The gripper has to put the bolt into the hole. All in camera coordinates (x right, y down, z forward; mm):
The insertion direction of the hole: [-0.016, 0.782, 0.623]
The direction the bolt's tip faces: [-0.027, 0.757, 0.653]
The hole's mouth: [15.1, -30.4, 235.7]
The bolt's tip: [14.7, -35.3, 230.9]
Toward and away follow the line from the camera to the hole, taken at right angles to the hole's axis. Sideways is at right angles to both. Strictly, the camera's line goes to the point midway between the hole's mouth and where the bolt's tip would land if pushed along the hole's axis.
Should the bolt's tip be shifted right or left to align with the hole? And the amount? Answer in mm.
0.4 mm right
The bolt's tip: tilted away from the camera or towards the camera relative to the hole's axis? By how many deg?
2° away
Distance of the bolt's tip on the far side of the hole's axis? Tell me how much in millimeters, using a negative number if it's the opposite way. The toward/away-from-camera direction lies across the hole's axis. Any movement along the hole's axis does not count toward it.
-0.7
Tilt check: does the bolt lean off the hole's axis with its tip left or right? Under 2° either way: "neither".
neither
